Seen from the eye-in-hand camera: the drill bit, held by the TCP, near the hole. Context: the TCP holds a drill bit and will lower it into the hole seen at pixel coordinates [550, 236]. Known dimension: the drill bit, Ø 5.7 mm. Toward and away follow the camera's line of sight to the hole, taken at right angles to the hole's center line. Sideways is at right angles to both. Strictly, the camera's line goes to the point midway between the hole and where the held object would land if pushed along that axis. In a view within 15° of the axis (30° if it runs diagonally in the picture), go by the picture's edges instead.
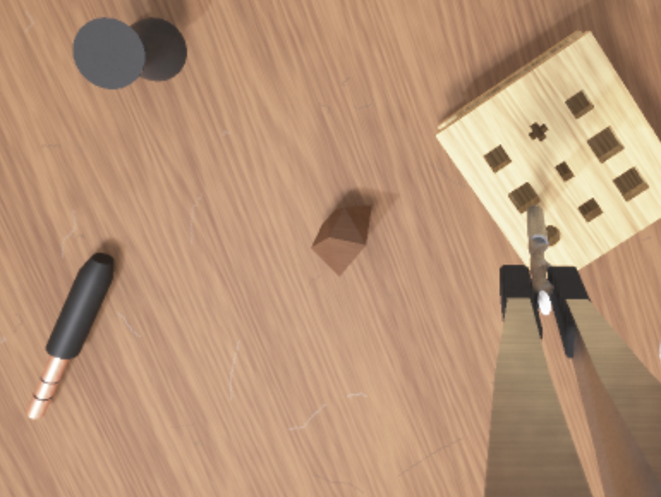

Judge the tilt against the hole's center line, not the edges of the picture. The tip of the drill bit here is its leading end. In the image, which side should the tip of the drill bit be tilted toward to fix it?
Left
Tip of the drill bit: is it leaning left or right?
Right.
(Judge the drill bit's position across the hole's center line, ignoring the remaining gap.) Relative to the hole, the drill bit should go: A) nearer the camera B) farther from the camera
B
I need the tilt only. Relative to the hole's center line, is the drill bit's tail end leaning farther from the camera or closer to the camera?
closer
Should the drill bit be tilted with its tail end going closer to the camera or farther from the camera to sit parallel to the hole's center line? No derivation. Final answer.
farther
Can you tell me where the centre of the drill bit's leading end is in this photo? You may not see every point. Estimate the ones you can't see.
[534, 213]
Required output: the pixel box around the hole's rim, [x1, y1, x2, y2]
[539, 225, 560, 246]
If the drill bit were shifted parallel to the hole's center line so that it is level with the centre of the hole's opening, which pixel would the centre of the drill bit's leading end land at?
[534, 211]
